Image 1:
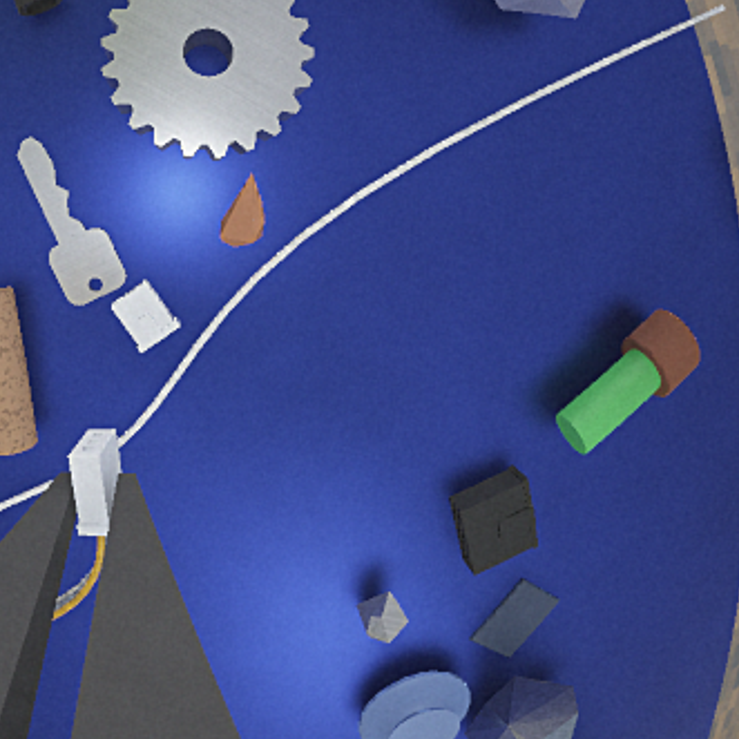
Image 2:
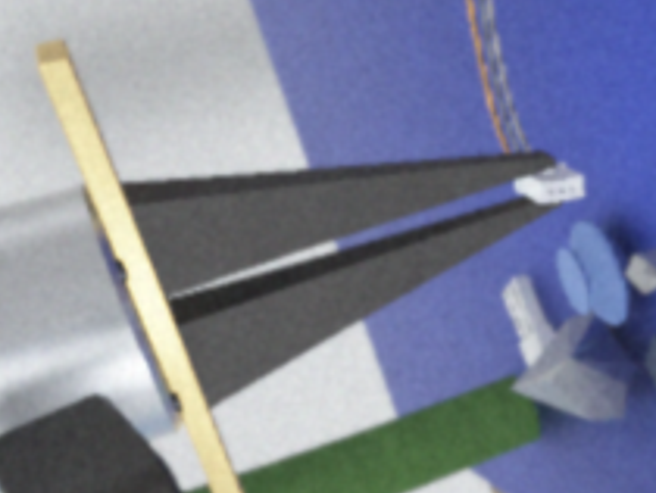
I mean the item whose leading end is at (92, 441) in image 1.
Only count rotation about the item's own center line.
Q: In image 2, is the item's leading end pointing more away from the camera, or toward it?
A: toward
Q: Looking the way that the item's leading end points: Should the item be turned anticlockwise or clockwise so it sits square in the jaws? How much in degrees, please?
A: 10° clockwise
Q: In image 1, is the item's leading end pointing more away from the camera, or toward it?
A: toward
